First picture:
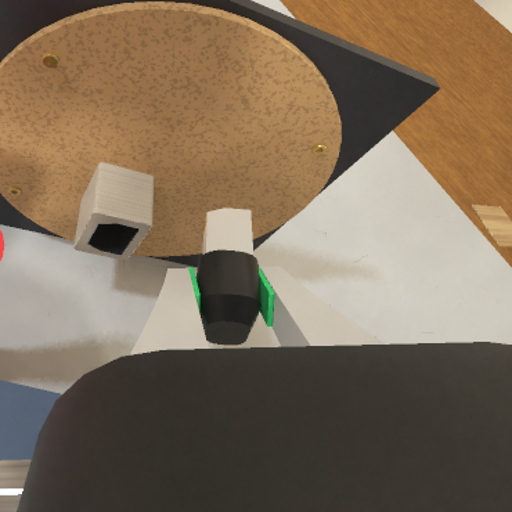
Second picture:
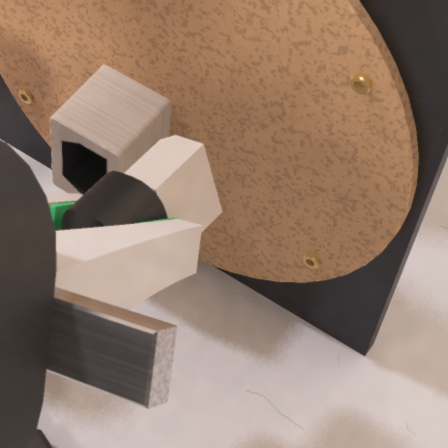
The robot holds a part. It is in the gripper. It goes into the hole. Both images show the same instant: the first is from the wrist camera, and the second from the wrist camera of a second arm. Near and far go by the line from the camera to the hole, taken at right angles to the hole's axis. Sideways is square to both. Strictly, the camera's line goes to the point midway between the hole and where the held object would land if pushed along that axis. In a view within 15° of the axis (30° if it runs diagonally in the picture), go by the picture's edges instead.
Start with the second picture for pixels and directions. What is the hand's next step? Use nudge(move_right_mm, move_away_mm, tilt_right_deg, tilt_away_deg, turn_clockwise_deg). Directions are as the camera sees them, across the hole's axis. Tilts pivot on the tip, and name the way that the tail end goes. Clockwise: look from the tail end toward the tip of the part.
nudge(-18.9, 37.7, 4, -2, 22)
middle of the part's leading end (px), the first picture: x=225, y=225
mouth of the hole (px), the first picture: x=111, y=238
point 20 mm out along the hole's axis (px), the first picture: x=106, y=289
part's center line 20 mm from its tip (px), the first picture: x=226, y=277
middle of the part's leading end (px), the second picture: x=190, y=170
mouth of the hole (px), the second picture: x=84, y=171
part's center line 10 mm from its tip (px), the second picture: x=163, y=196
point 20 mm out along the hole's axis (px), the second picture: x=36, y=221
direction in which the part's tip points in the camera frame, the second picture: [0.65, -0.63, 0.43]
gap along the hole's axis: 2.0 mm
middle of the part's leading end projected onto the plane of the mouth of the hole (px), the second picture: x=195, y=164
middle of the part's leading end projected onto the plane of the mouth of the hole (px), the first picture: x=224, y=220

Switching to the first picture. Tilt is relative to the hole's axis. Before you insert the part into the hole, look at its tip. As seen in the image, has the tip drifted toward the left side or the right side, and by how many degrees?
The right side, 4 degrees

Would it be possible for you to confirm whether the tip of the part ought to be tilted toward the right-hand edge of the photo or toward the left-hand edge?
It ought to be tilted toward the left-hand edge.
